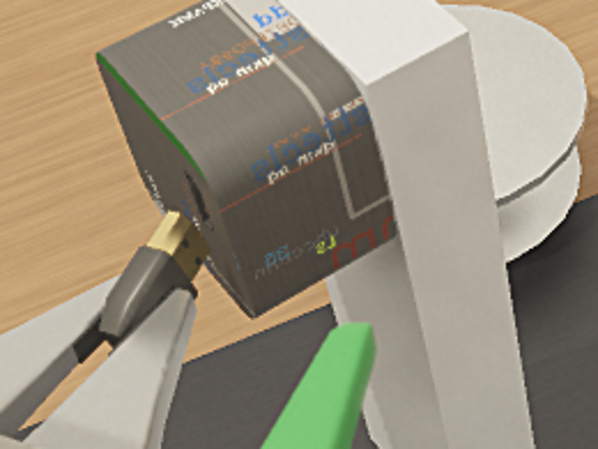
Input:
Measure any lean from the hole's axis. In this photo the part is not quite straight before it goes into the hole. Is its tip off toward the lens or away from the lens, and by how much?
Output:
Away from the lens, 14°
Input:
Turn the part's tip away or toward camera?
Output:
toward
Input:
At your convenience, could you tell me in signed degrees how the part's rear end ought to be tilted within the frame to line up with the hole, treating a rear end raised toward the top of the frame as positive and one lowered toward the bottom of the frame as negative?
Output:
+27°
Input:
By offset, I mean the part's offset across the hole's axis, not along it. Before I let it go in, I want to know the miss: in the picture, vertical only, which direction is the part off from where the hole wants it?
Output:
Down
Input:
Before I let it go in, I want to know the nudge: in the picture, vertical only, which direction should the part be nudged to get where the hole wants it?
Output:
Up
